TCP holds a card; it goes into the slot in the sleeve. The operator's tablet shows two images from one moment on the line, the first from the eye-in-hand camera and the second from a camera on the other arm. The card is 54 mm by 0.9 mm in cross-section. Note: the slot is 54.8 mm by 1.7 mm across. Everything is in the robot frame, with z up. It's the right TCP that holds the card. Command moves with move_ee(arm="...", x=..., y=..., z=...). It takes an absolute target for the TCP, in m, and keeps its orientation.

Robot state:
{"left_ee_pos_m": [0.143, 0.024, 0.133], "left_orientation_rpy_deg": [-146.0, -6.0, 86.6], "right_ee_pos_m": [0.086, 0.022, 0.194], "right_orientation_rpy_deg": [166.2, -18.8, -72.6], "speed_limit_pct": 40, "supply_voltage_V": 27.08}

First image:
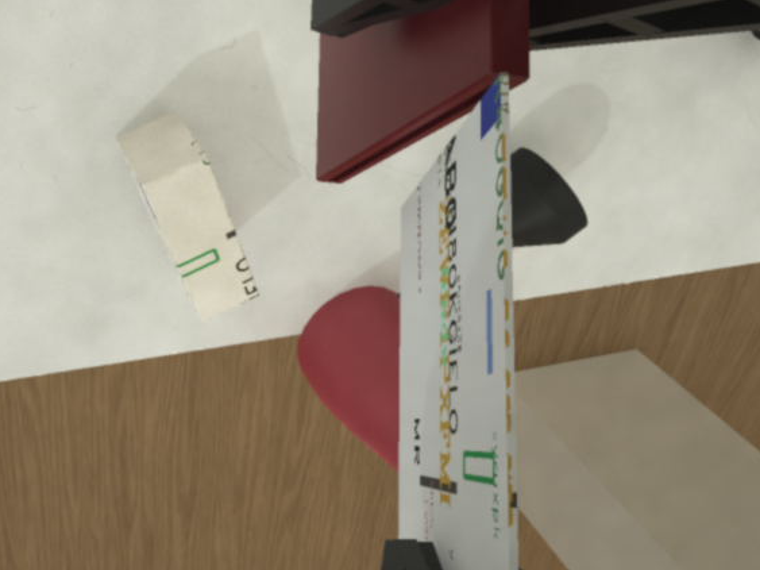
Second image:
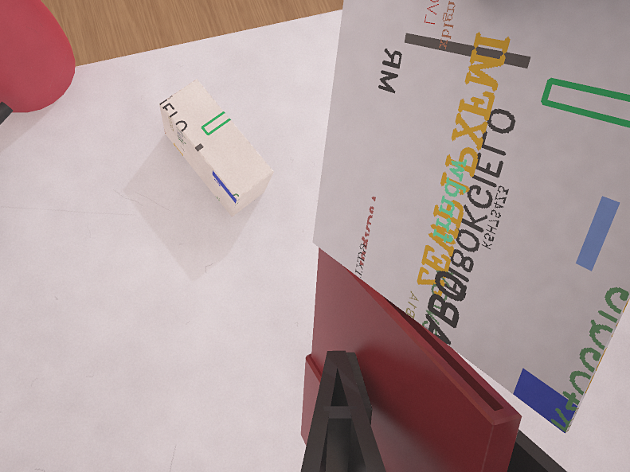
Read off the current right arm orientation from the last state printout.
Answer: [166.2, -18.8, -72.6]
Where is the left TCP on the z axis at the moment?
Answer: 0.133
